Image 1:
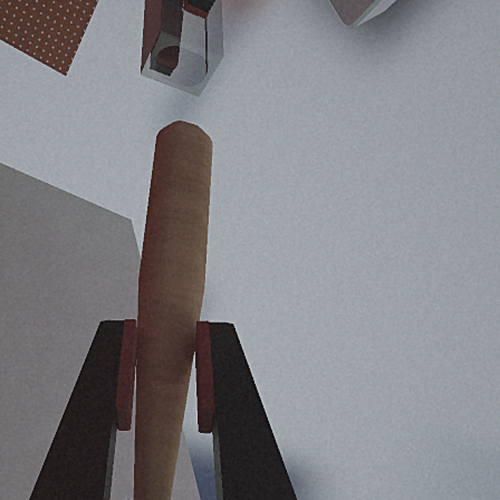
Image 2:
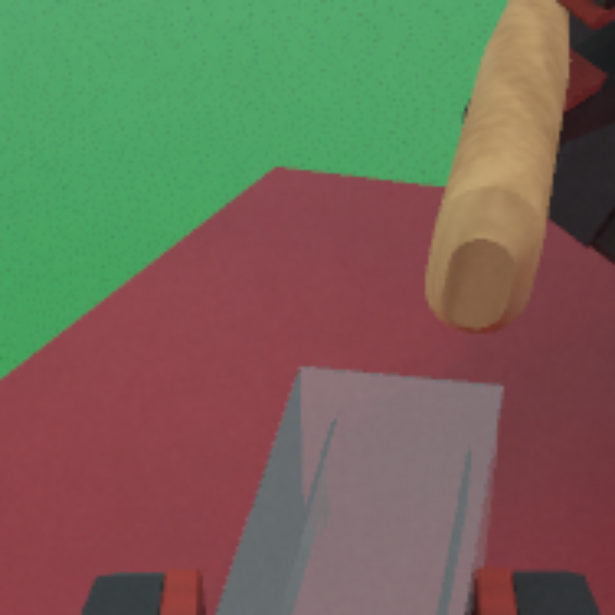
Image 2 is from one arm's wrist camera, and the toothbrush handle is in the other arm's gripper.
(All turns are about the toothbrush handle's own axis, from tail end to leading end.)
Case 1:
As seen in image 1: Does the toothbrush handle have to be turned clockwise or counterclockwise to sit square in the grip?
counterclockwise
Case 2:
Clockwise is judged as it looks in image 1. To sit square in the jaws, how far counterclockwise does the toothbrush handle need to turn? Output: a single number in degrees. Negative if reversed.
+17
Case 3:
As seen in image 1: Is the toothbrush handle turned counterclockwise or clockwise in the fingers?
clockwise
